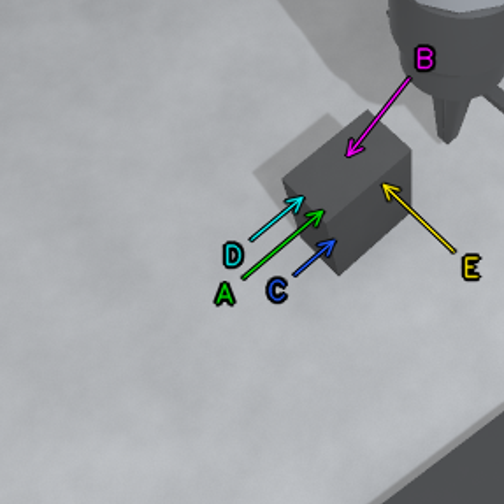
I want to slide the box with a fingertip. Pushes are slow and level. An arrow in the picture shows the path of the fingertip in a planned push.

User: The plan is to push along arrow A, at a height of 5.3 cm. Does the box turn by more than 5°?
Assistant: No.
